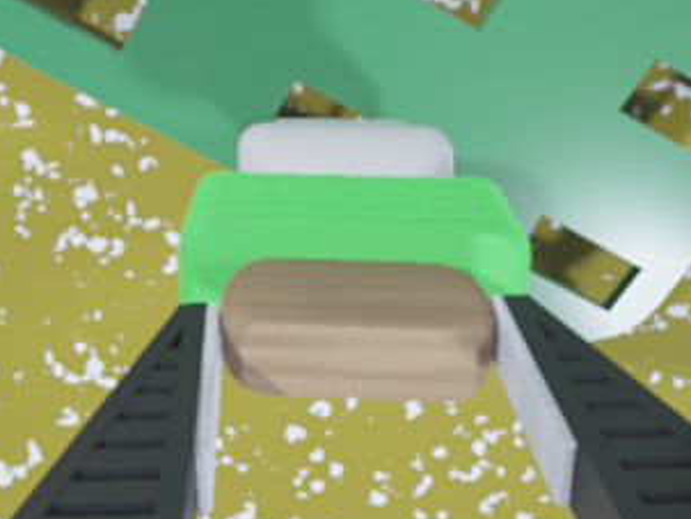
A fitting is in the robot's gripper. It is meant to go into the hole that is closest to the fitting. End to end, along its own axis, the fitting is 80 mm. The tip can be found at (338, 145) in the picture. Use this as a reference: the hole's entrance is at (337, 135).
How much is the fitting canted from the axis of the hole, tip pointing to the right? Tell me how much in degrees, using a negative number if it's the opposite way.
+3.0

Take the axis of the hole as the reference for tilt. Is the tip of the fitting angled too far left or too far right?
Too far right

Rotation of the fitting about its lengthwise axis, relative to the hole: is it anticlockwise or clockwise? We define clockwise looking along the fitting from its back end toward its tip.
Anticlockwise

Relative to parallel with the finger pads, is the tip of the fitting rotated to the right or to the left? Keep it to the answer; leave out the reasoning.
Right

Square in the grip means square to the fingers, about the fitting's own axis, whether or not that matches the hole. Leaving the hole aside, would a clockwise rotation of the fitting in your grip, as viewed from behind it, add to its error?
Yes

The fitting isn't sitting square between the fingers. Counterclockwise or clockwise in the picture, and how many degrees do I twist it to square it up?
Counterclockwise, 1.7°

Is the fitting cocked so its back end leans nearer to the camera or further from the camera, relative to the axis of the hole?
Nearer
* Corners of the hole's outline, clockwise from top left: (296, 79), (408, 140), (375, 190), (265, 131)
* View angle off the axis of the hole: 21.9 degrees
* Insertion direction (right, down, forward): [0.01, -0.29, 0.96]
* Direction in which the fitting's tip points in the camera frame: [0.07, -0.24, 0.97]
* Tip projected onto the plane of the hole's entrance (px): (336, 137)
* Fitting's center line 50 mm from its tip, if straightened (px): (368, 265)
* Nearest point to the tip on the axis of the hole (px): (339, 144)
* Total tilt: 4.6 degrees
